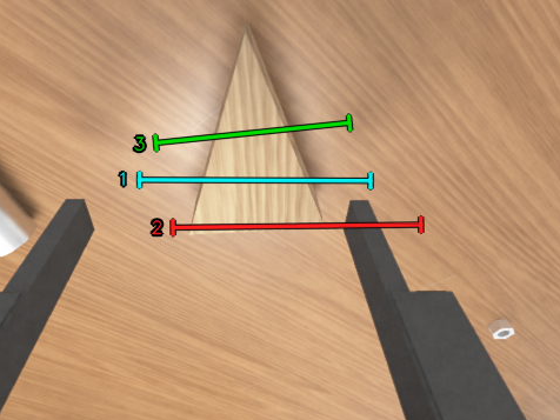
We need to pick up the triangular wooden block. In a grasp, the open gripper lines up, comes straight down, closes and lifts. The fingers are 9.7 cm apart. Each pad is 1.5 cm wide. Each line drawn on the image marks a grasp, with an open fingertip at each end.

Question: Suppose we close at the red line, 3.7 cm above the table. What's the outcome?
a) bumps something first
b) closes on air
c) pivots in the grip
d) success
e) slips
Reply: b
